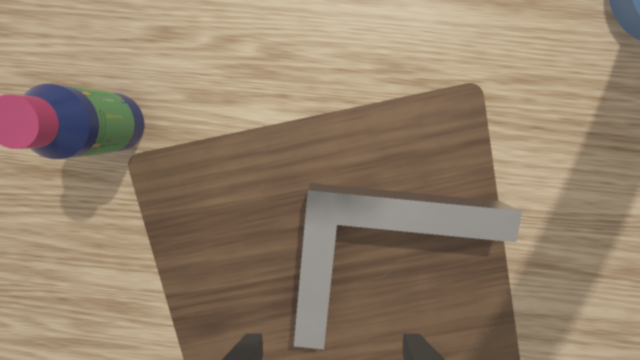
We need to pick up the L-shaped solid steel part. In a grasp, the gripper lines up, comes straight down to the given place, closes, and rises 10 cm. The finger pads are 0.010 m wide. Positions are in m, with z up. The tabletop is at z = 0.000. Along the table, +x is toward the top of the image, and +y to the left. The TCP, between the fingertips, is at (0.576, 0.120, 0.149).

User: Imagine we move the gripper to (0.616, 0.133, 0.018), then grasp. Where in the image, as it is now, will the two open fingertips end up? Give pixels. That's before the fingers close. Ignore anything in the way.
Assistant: (277, 184) and (351, 183)

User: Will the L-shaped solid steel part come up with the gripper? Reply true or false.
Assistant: false

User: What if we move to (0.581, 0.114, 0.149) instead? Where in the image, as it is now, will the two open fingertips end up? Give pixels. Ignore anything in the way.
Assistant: (279, 331) and (420, 331)

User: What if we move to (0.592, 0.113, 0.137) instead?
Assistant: (285, 291) and (417, 291)
